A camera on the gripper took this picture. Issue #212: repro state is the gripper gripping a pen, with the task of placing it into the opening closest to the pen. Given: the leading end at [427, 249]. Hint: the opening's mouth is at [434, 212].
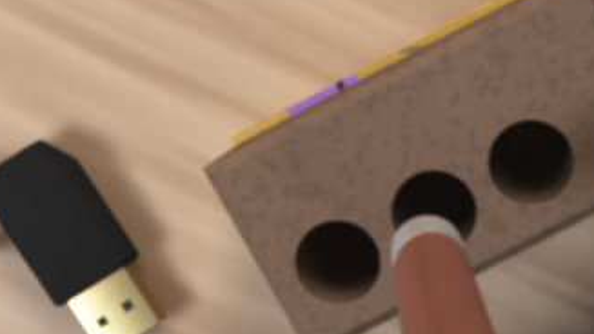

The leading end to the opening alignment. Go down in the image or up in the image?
Up

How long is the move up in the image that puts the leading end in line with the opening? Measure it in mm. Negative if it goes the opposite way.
+1.4

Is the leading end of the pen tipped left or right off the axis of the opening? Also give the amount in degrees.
Left, 7 degrees

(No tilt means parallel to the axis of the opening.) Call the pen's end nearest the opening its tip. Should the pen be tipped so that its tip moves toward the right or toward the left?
Its tip should move toward the right.
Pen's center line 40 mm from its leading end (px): [443, 321]
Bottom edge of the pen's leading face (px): [427, 277]
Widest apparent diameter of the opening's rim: 86 px
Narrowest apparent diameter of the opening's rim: 84 px
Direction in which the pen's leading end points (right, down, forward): [-0.16, -0.16, 0.97]

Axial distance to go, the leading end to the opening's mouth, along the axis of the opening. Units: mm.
Can't tell exactly when looking along the axis: probably 13 to 37 mm. A side view would help.
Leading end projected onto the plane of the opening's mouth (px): [436, 220]
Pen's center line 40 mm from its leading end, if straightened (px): [403, 319]
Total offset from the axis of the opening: 1.4 mm
